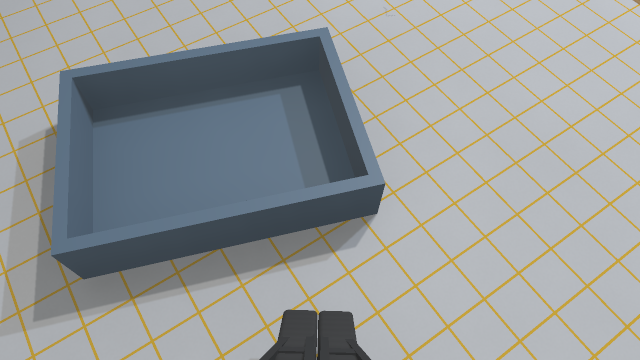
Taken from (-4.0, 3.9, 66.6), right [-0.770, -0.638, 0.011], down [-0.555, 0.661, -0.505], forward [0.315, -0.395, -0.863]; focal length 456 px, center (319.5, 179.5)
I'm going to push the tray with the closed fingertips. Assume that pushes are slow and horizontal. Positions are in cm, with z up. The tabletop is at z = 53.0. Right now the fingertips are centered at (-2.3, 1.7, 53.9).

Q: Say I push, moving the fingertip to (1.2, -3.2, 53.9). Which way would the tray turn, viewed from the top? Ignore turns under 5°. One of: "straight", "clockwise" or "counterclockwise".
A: counterclockwise

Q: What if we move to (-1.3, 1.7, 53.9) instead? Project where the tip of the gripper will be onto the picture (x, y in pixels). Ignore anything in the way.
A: (291, 305)

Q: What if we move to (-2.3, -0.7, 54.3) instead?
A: (371, 258)
